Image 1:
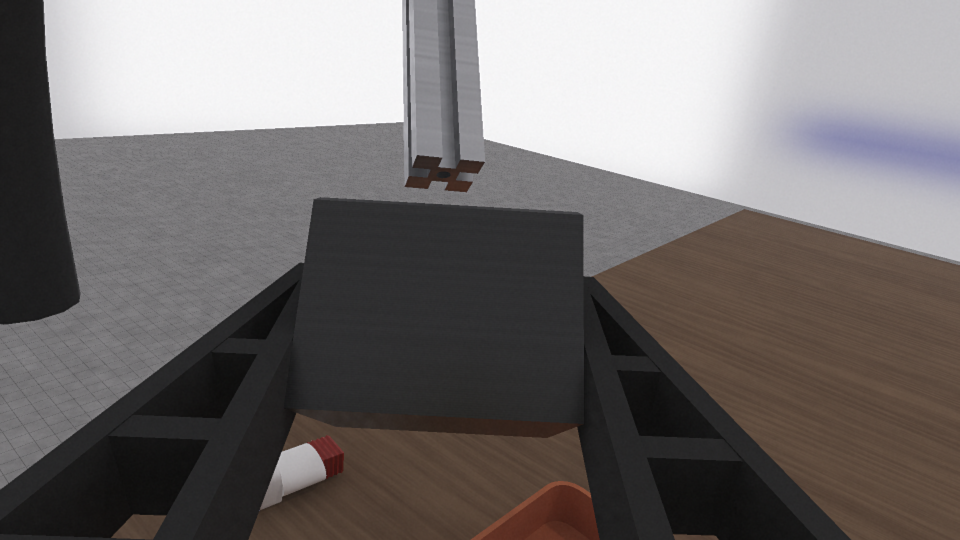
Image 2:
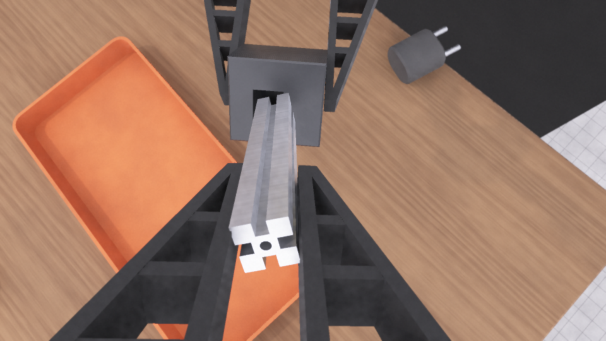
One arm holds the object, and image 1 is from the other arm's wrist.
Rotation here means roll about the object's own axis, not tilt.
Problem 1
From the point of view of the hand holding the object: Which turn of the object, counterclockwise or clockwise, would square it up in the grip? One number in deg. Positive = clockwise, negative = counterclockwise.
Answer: 14.8
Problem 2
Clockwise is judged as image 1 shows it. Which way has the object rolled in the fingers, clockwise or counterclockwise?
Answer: clockwise
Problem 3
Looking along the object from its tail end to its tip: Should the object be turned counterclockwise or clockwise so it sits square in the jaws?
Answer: clockwise
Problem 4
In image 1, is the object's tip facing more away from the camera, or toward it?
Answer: toward
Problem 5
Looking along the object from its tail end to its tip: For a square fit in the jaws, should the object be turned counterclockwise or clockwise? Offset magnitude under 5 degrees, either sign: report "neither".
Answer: clockwise
